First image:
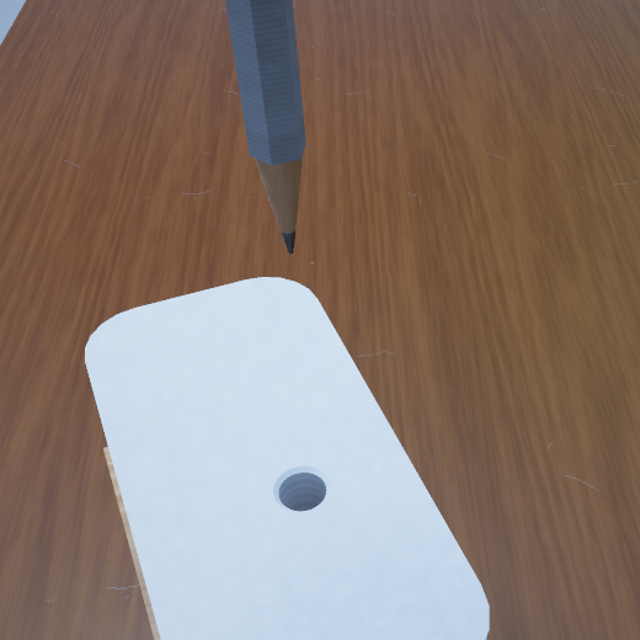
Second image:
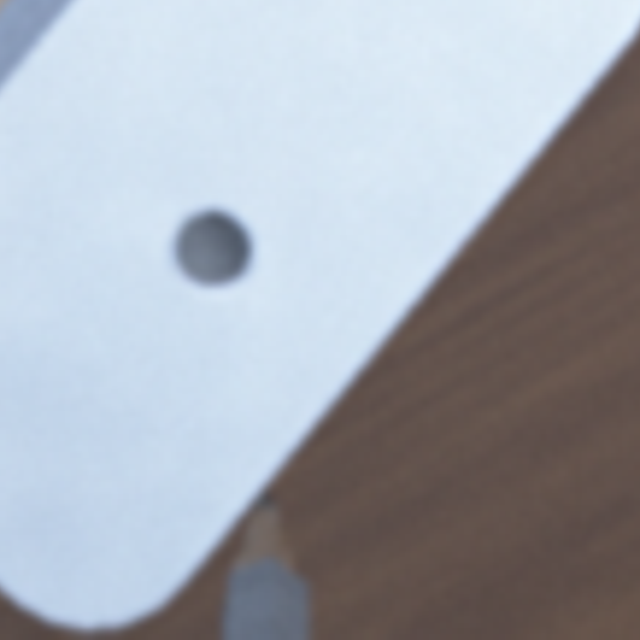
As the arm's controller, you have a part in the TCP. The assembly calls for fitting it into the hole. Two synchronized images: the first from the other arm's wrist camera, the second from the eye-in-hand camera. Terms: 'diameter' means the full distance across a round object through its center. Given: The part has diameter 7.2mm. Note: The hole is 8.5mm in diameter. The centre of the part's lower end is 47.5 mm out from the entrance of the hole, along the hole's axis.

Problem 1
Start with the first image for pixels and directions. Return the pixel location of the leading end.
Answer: (290, 252)

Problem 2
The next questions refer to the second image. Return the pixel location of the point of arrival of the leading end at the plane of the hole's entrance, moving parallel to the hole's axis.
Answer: (265, 250)

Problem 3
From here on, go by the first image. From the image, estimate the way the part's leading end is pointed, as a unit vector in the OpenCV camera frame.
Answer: [-0.04, 0.66, 0.75]

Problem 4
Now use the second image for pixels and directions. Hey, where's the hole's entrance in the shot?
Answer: (212, 253)

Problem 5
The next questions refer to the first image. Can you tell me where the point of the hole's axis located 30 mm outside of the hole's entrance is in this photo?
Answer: (283, 369)

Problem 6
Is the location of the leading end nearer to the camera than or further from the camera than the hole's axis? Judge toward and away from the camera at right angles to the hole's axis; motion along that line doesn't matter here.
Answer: Further

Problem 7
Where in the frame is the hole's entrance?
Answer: (302, 488)

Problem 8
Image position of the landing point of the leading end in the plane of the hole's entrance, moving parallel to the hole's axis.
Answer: (317, 465)

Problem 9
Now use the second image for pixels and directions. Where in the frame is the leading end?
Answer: (264, 494)

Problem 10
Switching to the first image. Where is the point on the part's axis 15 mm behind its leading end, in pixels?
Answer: (278, 152)

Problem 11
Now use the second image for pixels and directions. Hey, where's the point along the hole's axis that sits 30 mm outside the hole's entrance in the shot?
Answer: (204, 395)
